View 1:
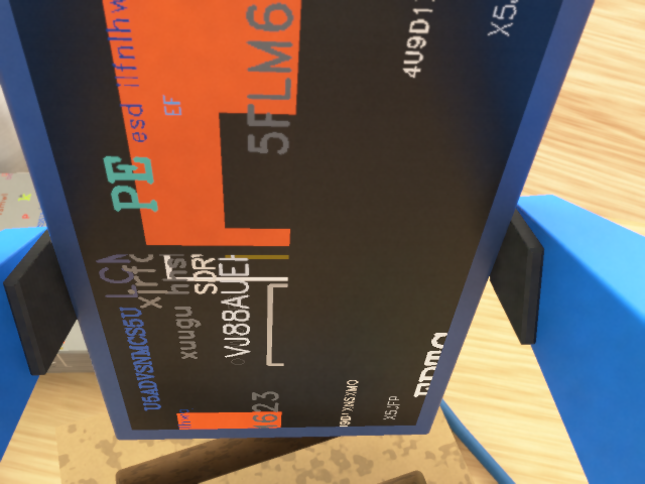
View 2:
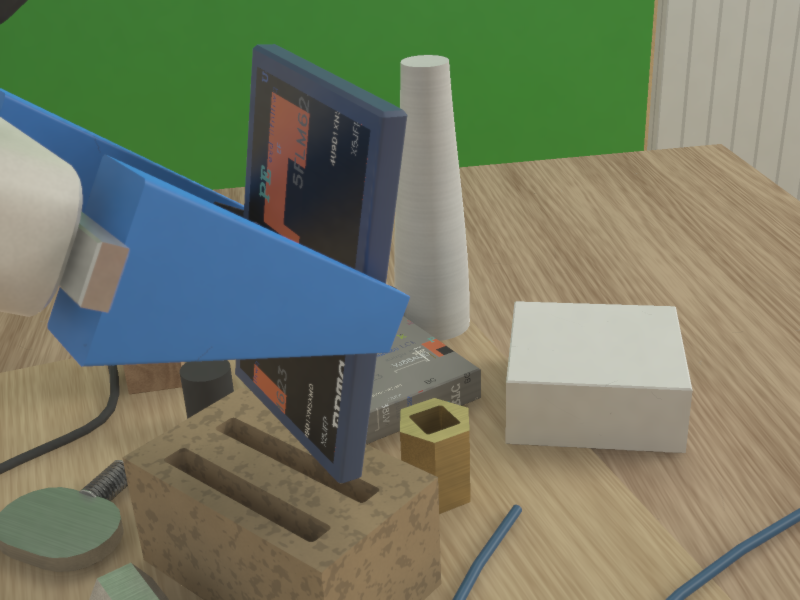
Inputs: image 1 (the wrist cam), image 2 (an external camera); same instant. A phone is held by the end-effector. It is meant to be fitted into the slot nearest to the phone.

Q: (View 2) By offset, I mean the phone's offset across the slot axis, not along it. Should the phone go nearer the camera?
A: No
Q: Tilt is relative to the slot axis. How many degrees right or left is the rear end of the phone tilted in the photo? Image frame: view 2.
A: 9.3° right.
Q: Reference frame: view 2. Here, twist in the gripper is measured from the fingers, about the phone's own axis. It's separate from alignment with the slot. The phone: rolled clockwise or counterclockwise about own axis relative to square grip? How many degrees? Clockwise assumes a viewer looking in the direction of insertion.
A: 0.7° counterclockwise
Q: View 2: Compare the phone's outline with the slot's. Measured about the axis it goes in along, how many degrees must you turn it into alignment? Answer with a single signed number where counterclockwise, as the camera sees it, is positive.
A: +15.6 degrees
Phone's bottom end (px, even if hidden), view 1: [276, 422]
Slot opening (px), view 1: [260, 443]
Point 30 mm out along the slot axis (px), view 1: [246, 390]
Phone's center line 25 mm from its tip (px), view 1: [278, 352]
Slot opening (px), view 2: [293, 457]
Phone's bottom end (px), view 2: [293, 424]
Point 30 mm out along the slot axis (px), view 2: [283, 371]
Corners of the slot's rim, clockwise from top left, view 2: [213, 428], [232, 416], [381, 489], [362, 504]
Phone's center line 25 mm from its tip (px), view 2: [300, 349]
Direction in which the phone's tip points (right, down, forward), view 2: [-0.12, 0.89, 0.44]
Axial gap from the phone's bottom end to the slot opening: 1.47 cm
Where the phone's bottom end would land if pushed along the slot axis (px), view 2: [298, 465]
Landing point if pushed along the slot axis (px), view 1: [280, 445]
